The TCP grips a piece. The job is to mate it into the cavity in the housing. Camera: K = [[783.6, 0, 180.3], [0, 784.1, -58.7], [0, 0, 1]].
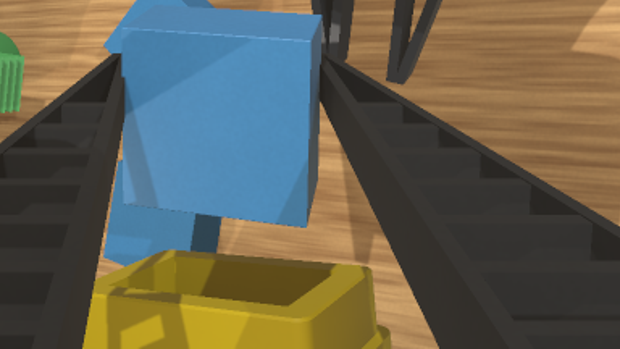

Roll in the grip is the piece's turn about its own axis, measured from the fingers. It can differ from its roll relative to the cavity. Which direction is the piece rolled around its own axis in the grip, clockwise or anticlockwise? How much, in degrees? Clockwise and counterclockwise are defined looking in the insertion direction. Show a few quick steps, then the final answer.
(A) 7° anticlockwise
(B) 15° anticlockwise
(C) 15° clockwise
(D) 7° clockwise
Across its leading end, its midline runs from (140, 181) to (312, 202)
Square in the fingers, that would run from (135, 192) to (312, 192)
So it's rolled about 15° clockwise
Answer: C

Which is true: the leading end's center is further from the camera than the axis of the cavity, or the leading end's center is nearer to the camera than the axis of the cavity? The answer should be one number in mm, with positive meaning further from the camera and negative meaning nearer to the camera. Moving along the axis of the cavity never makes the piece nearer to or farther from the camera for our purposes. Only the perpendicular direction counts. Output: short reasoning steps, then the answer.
Leading end at (224, 192), cavity at (223, 278)
Gap along the axis ≈ 14.4 mm
Pushed straight in, it lands at (229, 287)
Its miss has a component of 10.0 px nearer to the camera
Scale that way ≈ 1.72 px/mm
Offset = 10.0 / 1.72 = 5.8 mm
Answer: -5.8

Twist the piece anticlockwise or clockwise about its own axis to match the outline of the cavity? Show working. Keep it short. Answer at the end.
Across its leading end, its midline runs from (140, 181) to (312, 202)
Matched to the cavity, that would run from (150, 172) to (306, 213)
So it's rolled about 15° anticlockwise
Answer: Clockwise

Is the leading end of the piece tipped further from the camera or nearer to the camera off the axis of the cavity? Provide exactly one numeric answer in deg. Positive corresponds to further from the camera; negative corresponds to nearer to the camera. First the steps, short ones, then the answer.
If it were straight, the piece would be seen about 81° from end-on
It's seen about 65° from end-on
Its rear end leans 81 - 65 = 16° nearer to the camera, so its leading end points further from the camera
Answer: 16

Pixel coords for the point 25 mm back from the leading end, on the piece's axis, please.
(225, 39)

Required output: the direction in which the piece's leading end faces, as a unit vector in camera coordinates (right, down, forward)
[0.00, 0.99, 0.14]

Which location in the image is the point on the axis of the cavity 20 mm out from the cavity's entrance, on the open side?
(215, 152)

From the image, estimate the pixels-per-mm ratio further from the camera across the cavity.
1.6

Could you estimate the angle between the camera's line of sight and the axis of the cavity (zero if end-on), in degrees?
76°

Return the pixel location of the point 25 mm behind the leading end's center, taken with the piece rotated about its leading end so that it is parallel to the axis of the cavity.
(214, 34)
